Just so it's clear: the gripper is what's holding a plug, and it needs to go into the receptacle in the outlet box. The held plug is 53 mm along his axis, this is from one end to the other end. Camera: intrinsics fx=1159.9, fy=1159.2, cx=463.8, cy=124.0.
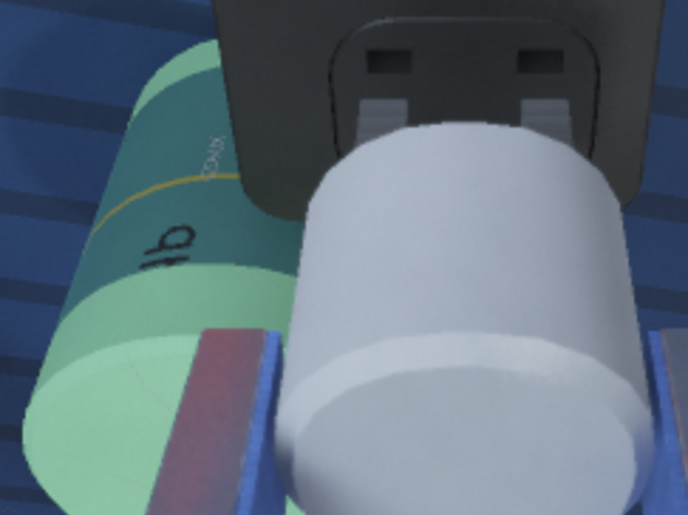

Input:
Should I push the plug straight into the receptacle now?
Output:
Yes. It's lined up and straight, so guide it straight in.
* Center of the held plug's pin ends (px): (464, 160)
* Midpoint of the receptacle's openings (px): (464, 113)
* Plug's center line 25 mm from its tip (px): (464, 289)
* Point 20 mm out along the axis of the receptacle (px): (464, 203)
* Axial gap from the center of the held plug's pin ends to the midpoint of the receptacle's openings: 11 mm
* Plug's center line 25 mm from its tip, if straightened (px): (464, 289)
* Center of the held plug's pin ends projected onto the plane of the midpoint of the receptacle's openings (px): (464, 113)
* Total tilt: 0°
